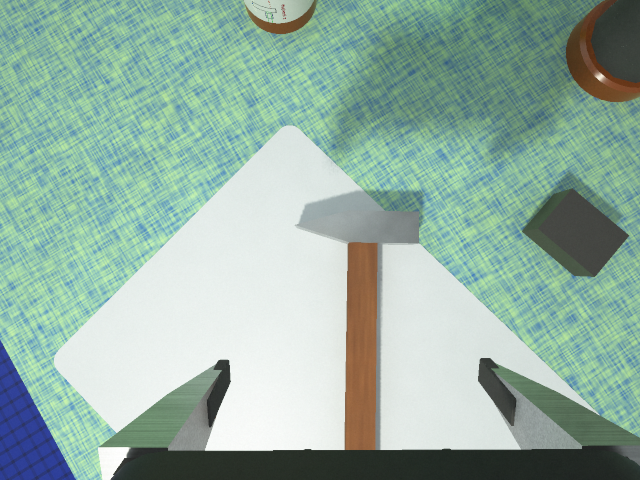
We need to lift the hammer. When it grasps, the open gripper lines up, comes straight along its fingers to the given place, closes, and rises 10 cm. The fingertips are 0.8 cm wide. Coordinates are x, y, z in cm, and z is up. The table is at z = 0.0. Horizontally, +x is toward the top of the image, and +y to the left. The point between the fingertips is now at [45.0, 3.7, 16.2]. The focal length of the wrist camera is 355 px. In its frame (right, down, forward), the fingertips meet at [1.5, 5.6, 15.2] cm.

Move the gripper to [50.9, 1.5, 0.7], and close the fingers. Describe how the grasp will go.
It's held firmly, and lifts cleanly.

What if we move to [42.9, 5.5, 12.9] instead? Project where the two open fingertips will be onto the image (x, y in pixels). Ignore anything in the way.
[213, 393] and [417, 392]

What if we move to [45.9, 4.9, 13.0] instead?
[224, 334] and [428, 333]

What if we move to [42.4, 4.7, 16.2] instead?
[205, 433] and [456, 432]

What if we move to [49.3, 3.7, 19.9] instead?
[204, 271] and [522, 268]

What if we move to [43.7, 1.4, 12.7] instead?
[291, 377] and [494, 376]

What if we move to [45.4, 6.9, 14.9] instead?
[171, 355] and [398, 353]

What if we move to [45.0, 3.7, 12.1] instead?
[250, 348] and [445, 347]

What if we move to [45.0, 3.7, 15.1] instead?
[238, 363] and [468, 362]
